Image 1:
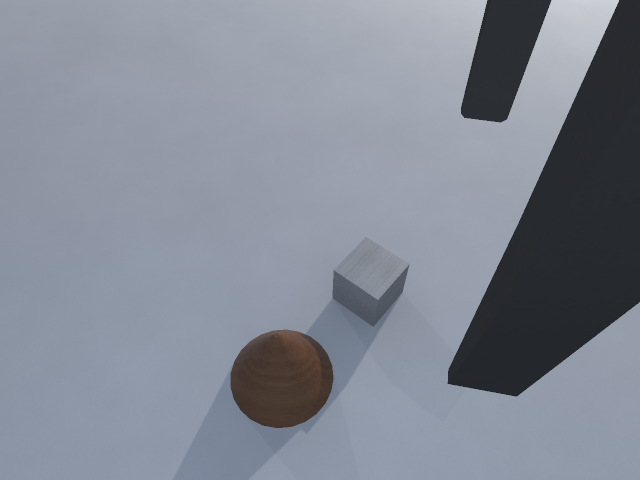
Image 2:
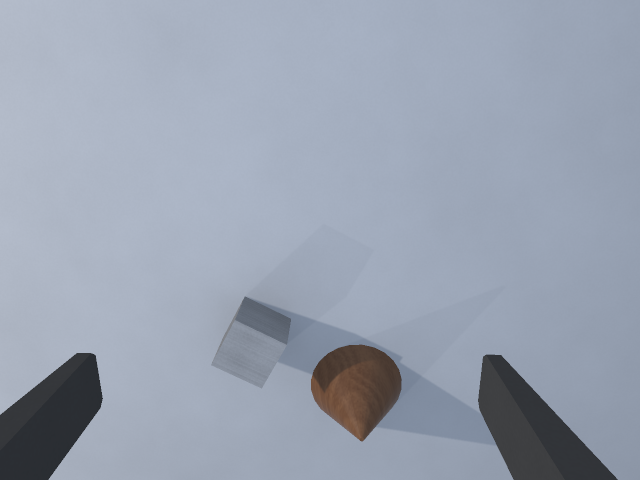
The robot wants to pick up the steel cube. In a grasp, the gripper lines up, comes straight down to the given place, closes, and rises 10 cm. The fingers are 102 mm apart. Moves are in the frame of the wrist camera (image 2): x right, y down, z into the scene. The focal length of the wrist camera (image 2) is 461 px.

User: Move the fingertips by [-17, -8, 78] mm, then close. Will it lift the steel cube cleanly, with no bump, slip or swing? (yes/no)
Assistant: no

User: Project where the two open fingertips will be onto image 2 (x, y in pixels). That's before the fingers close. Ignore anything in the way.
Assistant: [145, 305] and [378, 306]

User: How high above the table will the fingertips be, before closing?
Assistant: 12 mm

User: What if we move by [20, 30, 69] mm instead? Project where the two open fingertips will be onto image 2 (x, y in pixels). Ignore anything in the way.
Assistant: [225, 399] and [469, 400]

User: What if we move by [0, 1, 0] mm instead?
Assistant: [99, 379] and [480, 381]

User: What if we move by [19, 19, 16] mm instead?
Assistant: [186, 425] and [523, 427]

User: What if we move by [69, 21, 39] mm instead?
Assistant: [346, 404] and [638, 406]
